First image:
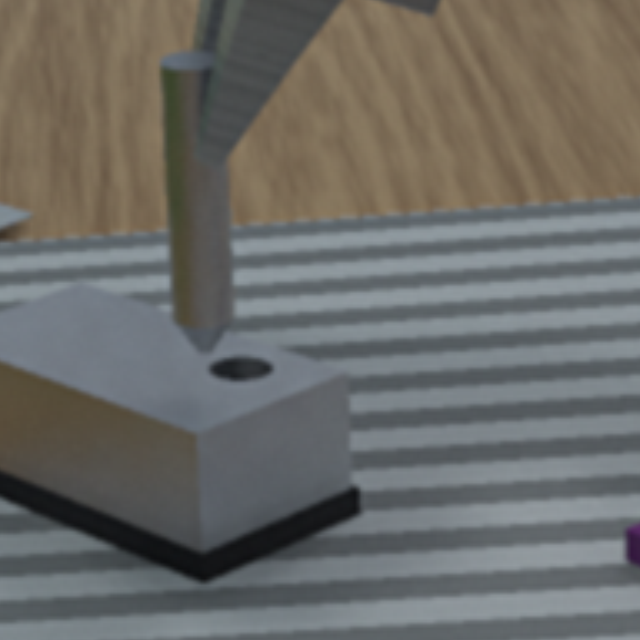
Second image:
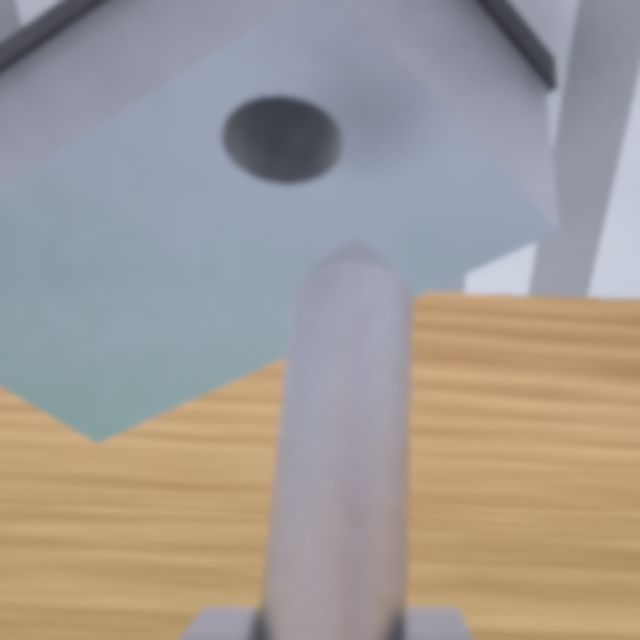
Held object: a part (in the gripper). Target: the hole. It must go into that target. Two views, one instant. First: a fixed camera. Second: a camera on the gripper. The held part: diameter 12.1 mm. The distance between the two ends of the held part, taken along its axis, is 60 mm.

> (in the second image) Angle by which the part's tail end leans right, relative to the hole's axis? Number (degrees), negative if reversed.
0

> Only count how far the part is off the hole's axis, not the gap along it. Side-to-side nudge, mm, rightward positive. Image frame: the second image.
-8.5 mm

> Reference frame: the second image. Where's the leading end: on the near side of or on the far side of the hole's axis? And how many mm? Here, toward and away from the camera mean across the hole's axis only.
6.9 mm to the far side

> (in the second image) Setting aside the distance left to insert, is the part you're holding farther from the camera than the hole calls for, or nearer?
Farther
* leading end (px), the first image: (205, 351)
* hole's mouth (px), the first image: (240, 368)
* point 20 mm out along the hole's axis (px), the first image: (236, 274)
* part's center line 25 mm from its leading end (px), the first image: (199, 231)
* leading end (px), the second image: (355, 247)
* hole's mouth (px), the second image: (282, 141)
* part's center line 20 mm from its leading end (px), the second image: (346, 406)
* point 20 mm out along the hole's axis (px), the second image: (264, 289)
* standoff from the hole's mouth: 7.5 mm
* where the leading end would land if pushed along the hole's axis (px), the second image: (358, 195)
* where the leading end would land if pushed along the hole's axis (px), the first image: (206, 386)

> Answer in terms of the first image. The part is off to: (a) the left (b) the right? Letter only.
a

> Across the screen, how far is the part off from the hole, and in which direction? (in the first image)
6.7 mm to the left
